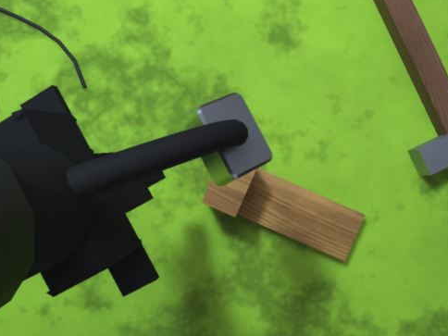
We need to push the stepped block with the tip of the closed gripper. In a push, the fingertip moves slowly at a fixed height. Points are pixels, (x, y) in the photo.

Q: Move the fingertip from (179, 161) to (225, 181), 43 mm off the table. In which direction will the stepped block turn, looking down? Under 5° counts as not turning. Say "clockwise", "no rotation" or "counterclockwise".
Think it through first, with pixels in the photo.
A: In the photo, it goes mostly right.
The center of mass is at (261, 197).
The push's line passes through the center of mass.
Pushing right, through the center of mass, slides it with almost no turn.
Answer: no rotation
